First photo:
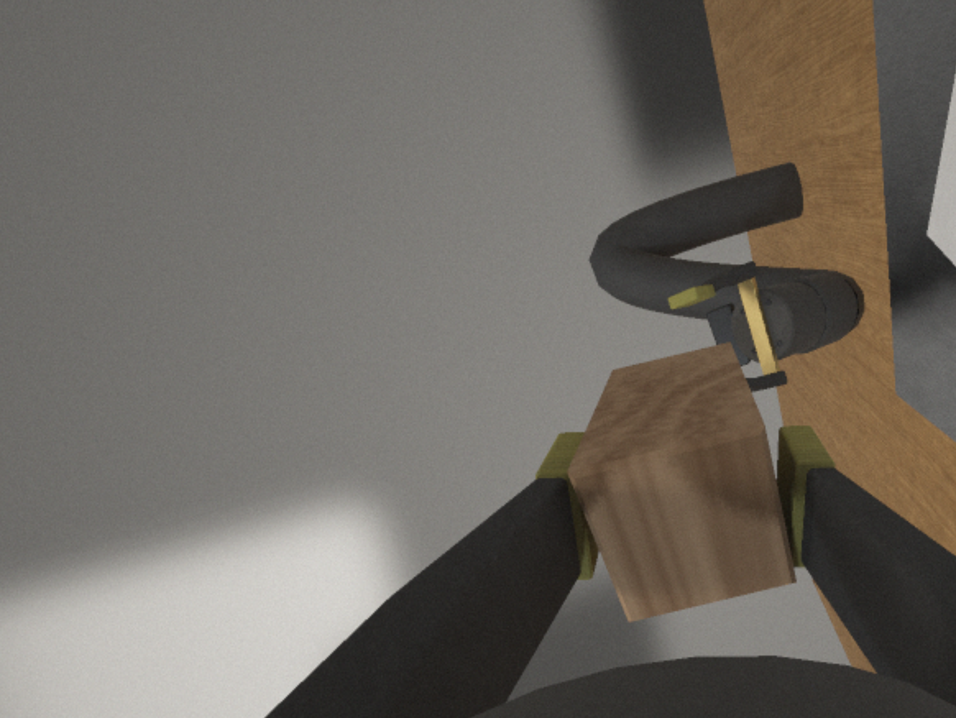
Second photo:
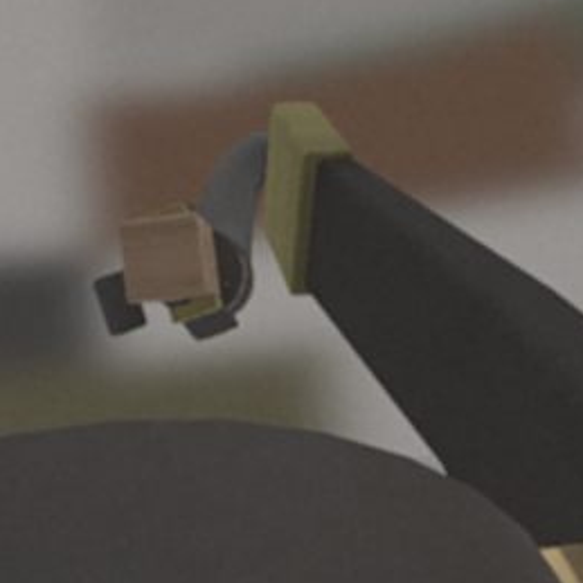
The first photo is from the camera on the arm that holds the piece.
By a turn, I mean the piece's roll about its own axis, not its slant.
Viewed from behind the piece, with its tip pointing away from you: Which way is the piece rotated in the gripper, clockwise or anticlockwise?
anticlockwise

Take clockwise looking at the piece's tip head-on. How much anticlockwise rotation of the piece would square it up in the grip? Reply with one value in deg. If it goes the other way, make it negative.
12

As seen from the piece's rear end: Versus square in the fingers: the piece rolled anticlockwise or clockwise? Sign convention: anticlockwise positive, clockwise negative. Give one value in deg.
12

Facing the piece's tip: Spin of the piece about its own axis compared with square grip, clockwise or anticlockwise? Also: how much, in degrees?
clockwise, 12°

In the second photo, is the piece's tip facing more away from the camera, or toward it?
toward
